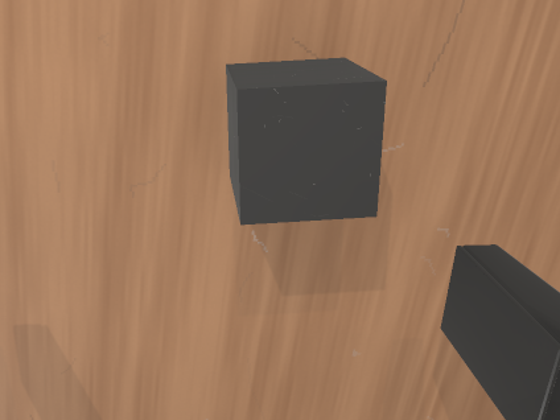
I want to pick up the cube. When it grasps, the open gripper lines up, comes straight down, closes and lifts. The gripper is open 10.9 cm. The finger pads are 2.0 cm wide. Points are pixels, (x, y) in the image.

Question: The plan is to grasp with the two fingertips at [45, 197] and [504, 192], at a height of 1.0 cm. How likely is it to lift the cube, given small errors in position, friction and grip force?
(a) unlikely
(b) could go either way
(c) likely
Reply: c
